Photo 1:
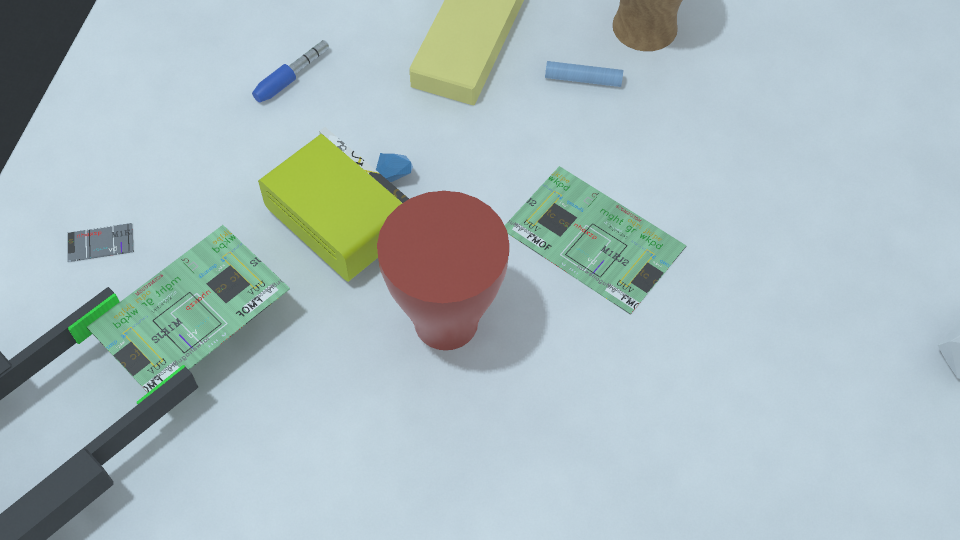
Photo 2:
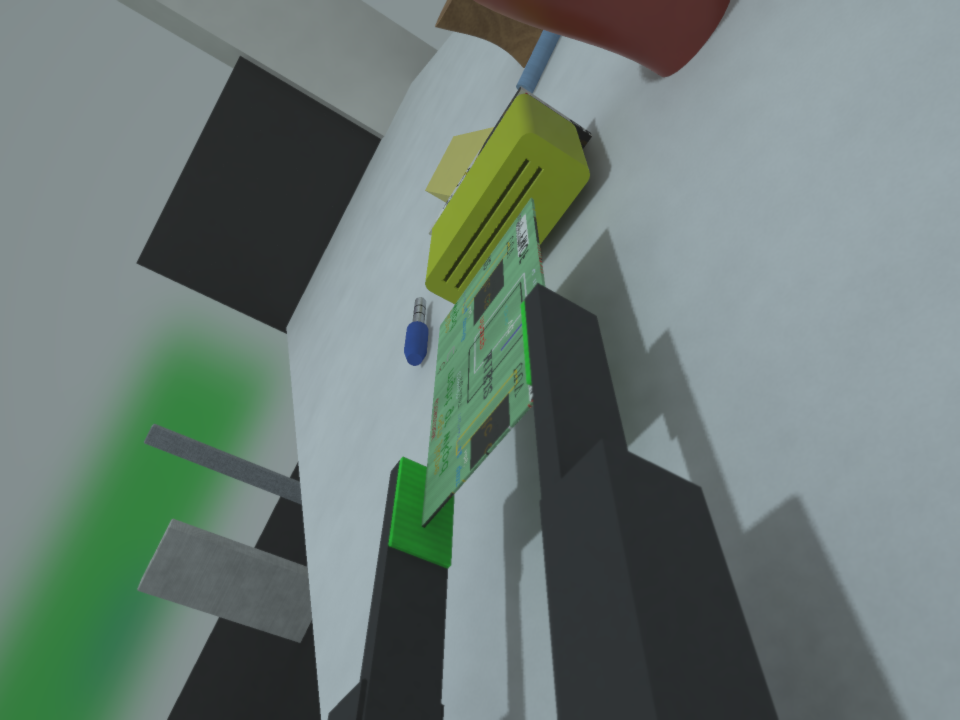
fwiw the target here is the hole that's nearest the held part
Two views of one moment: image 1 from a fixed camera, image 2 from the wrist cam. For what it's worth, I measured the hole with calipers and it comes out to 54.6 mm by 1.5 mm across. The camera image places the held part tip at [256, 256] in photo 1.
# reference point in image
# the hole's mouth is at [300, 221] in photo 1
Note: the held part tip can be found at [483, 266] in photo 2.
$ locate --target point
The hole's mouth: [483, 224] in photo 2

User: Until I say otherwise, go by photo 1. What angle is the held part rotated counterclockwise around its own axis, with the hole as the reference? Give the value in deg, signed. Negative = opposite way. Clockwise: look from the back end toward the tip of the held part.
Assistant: 0
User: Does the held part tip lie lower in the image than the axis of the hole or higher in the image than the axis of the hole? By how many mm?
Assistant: 0.0 mm
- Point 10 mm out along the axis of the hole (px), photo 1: [285, 233]
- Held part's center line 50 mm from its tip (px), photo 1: [178, 316]
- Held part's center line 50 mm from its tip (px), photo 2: [483, 360]
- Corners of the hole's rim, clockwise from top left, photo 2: [524, 161], [528, 163], [447, 280], [444, 279]
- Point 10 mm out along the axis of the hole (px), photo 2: [483, 237]
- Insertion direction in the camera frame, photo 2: [0.00, -0.60, 0.80]
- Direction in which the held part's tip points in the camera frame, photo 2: [0.00, -0.60, 0.80]
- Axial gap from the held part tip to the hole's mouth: 29.8 mm
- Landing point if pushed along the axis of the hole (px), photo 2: [483, 224]
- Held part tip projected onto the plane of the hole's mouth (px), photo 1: [300, 221]
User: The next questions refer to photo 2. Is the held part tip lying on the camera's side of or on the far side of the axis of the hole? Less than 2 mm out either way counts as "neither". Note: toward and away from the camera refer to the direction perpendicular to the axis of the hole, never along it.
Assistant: neither
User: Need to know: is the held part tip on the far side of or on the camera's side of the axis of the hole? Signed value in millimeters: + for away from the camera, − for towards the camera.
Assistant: 0.0
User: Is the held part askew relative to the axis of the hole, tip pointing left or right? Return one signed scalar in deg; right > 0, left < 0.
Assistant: 0
